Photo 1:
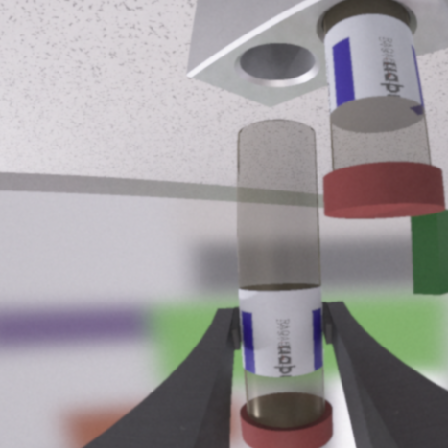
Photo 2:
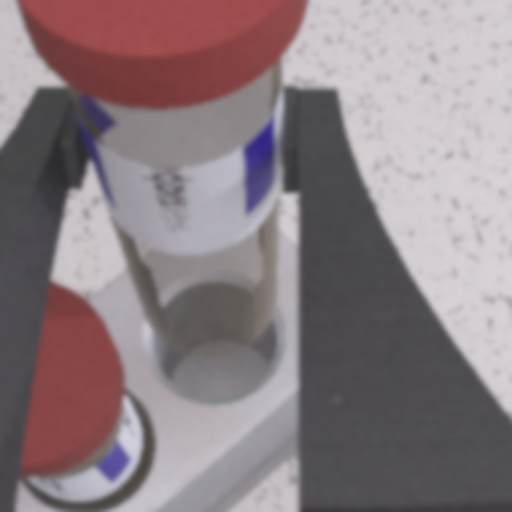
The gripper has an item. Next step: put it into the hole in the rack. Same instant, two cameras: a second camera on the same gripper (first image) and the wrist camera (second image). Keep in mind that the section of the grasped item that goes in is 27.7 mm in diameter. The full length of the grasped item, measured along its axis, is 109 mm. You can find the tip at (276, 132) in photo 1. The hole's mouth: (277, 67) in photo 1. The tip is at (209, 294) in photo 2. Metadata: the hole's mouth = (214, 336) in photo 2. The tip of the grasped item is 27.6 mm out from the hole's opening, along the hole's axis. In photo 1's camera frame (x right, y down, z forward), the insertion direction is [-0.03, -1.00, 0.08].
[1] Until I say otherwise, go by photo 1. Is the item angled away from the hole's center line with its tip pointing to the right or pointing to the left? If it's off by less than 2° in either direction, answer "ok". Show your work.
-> Tip at (276, 132)
50 mm back along its center line: (279, 275)
If it were straight, that would be at (279, 275)
The difference has a component of 0.0 px to the right
At about 2.97 px/mm, that's 0.0 / 2.97 = 0.0 mm
Its tail end leans asin(0.0 / 50) = 0° that way
Answer: ok

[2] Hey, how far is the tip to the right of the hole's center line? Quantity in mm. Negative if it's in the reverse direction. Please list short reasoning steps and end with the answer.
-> Tip at (276, 132), hole at (277, 67)
Gap along the axis ≈ 27.6 mm
Pushed straight in, it lands at (276, 67)
Its miss has a component of 0.9 px to the left
Scale that way ≈ 2.62 px/mm
Offset = 0.9 / 2.62 = 0.3 mm
Answer: -0.3

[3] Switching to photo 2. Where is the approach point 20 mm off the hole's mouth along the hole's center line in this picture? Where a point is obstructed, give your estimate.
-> (209, 307)

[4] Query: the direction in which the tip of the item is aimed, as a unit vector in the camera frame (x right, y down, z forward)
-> [-0.03, 0.59, 0.80]

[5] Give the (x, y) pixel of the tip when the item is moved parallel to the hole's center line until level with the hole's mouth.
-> (215, 336)
